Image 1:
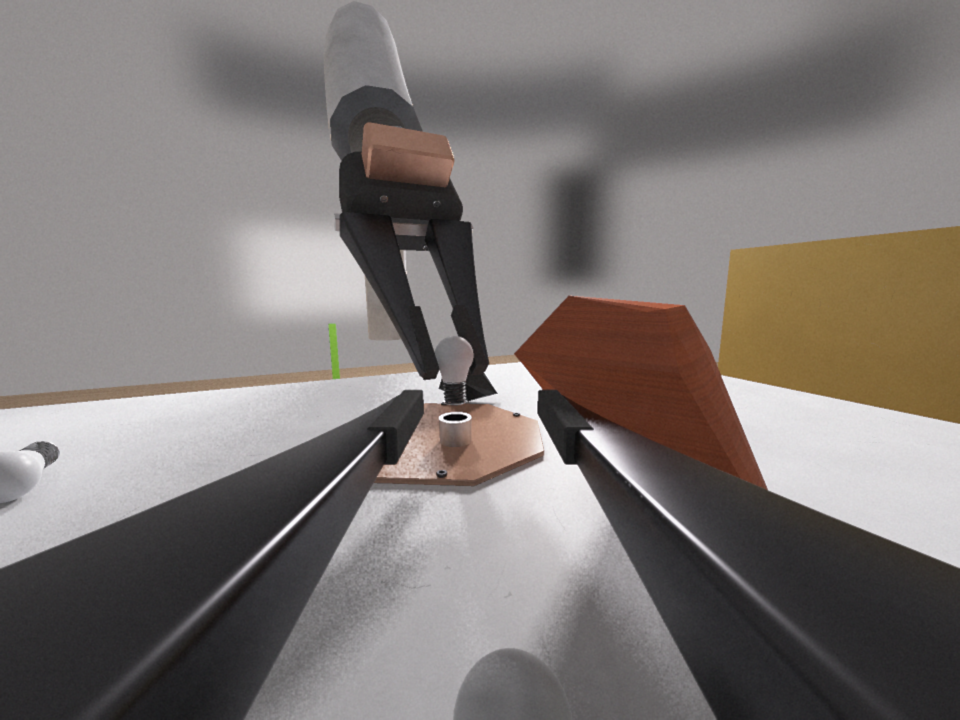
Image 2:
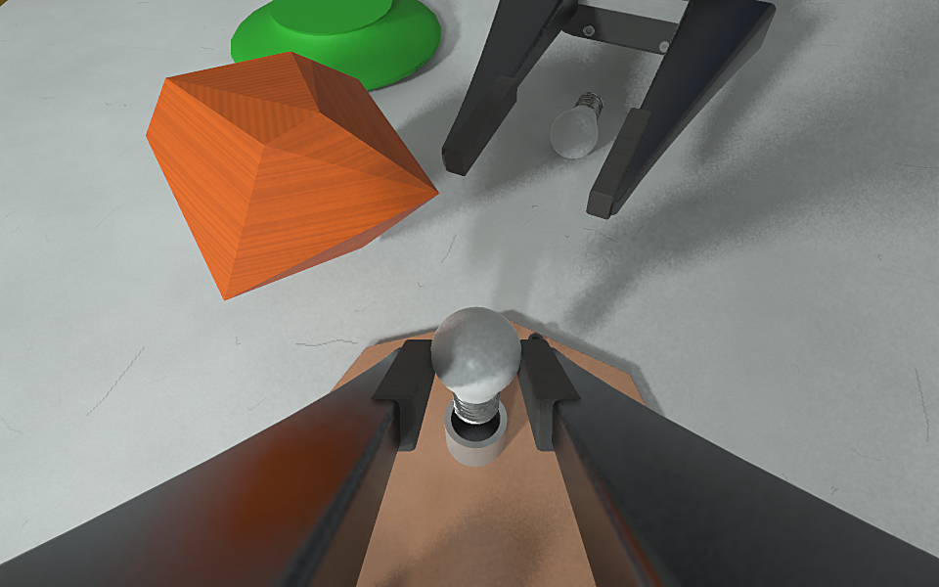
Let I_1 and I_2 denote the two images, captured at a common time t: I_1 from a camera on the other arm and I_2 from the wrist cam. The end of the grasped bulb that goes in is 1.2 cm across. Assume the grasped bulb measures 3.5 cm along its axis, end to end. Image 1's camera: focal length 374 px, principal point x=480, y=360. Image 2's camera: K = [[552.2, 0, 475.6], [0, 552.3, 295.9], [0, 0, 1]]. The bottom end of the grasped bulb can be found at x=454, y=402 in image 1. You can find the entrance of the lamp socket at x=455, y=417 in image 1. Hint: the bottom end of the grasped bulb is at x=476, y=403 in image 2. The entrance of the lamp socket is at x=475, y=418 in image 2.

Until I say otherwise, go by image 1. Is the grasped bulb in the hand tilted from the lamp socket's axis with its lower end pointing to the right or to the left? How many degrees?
0.0 deg
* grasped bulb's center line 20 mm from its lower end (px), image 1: x=454, y=364
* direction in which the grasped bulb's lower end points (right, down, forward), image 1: [0.01, 0.98, 0.18]
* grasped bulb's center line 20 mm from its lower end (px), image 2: x=476, y=363
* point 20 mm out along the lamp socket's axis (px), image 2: x=475, y=381
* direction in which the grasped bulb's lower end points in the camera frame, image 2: [0.00, 0.61, 0.79]
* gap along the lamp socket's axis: 0.0083 m
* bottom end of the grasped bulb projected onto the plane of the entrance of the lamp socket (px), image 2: x=476, y=417
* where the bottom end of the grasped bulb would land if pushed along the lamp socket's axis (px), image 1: x=455, y=417
